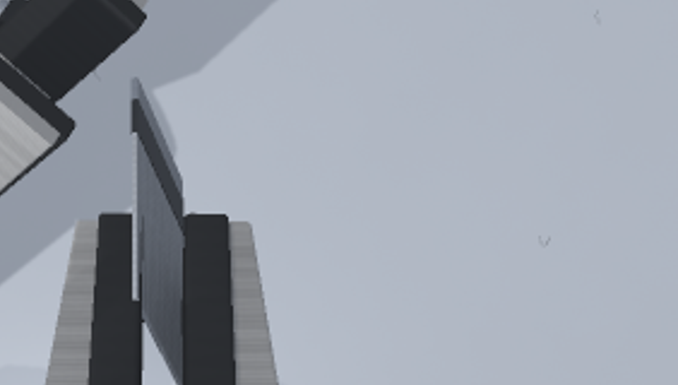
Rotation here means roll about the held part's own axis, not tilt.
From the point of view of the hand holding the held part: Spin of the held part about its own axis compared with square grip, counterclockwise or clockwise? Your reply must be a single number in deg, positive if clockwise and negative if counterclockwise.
-18.5
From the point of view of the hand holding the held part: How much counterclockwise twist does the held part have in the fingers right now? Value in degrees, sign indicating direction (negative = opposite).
18.5
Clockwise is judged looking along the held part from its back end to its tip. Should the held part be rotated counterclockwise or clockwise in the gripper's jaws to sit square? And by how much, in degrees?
18.5 deg clockwise
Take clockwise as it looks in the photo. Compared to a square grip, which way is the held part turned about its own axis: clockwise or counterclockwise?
counterclockwise
